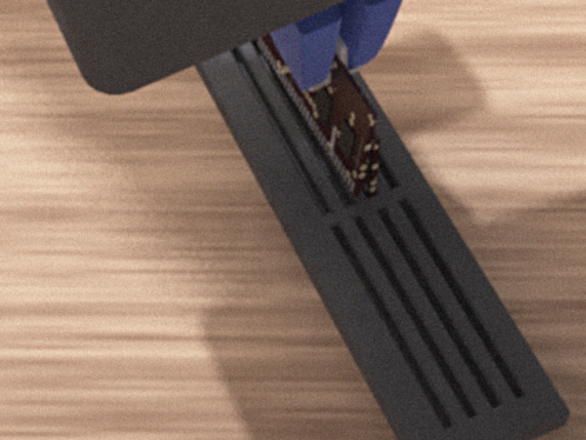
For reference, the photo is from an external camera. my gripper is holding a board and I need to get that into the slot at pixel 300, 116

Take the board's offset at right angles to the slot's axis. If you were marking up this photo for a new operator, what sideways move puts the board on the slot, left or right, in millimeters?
Left, 1.6 mm

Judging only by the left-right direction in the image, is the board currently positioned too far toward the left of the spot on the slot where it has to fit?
No

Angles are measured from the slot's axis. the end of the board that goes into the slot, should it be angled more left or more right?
right

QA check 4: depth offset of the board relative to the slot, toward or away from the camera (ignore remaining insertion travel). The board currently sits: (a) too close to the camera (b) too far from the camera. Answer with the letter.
a

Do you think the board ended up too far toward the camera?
Yes

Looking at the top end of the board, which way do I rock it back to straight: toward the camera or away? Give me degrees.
Toward the camera, 8.2°

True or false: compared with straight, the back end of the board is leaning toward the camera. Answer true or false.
false
